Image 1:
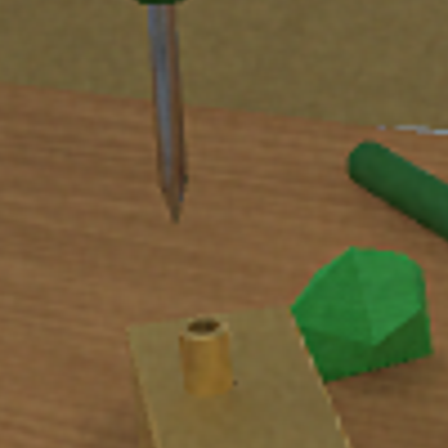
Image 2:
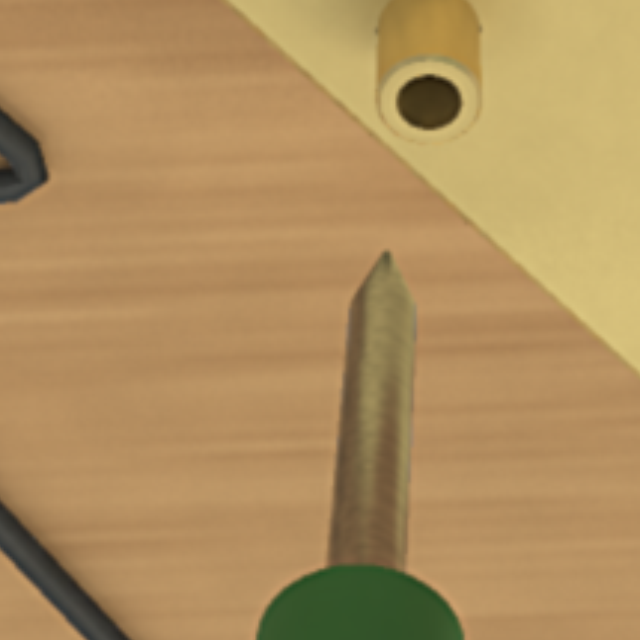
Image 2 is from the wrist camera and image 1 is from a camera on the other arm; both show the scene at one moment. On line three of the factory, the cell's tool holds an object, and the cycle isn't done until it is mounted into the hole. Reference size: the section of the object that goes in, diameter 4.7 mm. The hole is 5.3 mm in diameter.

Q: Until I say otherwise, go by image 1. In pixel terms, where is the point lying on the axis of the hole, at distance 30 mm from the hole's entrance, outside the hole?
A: (188, 157)
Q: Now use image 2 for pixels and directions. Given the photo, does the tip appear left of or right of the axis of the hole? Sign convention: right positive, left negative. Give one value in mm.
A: -3.1
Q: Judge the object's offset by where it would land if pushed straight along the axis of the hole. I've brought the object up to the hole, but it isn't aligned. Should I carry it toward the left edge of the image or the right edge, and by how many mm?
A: The right edge, 3.1 mm
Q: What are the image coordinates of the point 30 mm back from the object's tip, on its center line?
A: (367, 536)
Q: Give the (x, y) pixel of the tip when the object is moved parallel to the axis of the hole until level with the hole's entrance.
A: (390, 111)
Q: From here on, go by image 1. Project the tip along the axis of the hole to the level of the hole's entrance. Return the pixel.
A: (185, 325)
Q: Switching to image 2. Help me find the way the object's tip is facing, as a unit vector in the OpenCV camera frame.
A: [0.02, -0.37, 0.93]
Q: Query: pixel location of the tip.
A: (386, 254)
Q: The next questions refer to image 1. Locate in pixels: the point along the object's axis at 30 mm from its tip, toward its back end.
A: (164, 43)
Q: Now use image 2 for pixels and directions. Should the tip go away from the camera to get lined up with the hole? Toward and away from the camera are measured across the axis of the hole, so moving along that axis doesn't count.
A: No
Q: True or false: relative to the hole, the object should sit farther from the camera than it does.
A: False
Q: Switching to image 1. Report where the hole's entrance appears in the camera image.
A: (203, 326)
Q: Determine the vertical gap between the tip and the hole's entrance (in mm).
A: 18.4 mm
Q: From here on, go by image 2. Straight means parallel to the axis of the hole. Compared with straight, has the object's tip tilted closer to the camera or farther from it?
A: Farther from the camera.
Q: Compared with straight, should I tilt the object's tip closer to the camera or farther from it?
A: Closer to the camera.
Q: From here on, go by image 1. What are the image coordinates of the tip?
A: (175, 223)
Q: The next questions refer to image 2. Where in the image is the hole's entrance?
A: (429, 102)
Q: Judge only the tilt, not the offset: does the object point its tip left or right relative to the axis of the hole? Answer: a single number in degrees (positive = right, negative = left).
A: 1
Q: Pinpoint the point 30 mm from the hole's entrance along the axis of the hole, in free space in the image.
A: (430, 350)
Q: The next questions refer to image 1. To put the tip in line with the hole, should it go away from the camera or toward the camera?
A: Toward
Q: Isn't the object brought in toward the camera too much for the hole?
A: No
